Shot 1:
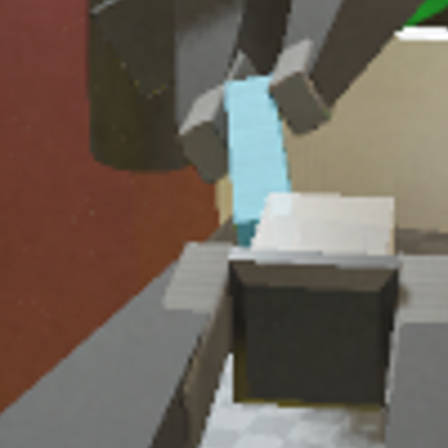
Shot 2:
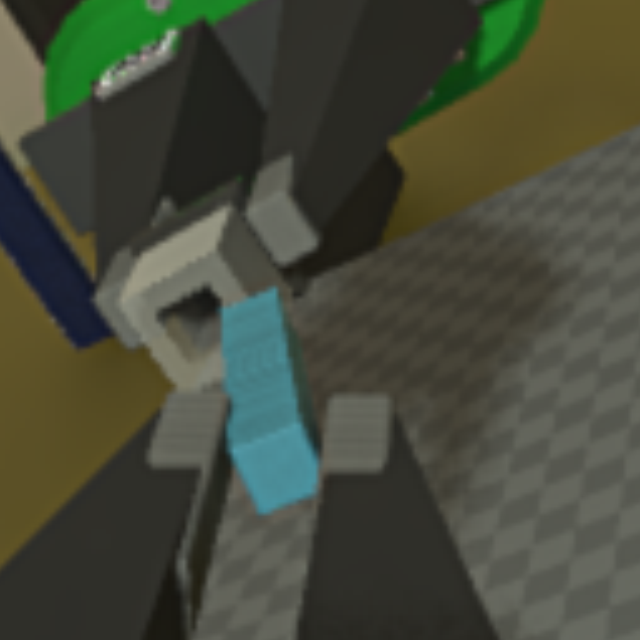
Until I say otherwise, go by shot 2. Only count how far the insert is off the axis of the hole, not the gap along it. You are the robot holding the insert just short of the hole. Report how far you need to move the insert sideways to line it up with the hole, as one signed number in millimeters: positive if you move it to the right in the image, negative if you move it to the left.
-7.0 mm

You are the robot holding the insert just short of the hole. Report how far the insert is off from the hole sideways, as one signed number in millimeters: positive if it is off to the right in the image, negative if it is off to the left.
+7.0 mm

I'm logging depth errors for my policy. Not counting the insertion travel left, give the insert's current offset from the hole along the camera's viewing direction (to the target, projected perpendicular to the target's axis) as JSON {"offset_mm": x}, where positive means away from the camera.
{"offset_mm": -4.9}

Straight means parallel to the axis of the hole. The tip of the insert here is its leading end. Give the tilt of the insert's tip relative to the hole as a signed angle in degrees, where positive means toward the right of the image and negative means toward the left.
-6°

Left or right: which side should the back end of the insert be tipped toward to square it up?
Left

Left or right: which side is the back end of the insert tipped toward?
Right

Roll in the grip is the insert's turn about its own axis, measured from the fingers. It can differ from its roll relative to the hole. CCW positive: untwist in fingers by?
-22°

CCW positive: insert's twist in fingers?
+22°

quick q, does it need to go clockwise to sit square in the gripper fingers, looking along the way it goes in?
yes

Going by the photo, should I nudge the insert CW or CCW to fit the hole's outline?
Nudge it 10° CCW.

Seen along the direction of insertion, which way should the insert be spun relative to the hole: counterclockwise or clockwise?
It should be spun counterclockwise.

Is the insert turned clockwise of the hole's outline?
Yes.

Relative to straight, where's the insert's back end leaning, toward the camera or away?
It's leaning toward the camera.
